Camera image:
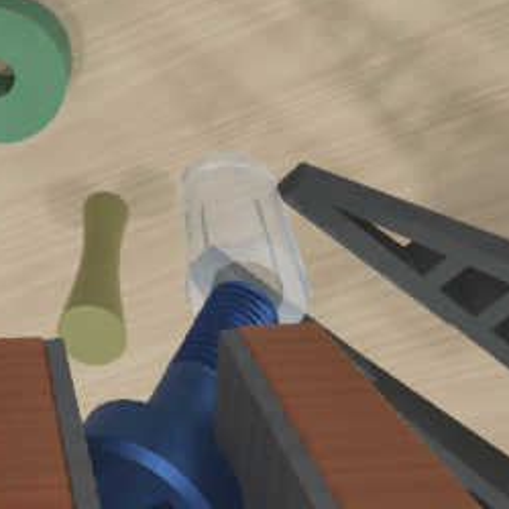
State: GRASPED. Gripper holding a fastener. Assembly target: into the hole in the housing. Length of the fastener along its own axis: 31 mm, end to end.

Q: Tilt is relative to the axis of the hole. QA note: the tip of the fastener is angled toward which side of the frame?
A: Right

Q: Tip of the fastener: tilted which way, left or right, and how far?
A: 21° to the right

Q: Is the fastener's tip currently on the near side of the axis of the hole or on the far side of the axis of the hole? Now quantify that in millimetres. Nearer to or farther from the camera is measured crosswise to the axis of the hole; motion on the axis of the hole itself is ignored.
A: 2.1 mm to the near side

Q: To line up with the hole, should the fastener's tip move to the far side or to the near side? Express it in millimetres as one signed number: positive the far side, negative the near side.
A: 2.1
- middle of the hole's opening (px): (246, 291)
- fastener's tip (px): (243, 310)
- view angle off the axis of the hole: 36°
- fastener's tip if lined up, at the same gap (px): (253, 325)
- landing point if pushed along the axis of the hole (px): (237, 277)
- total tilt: 22°
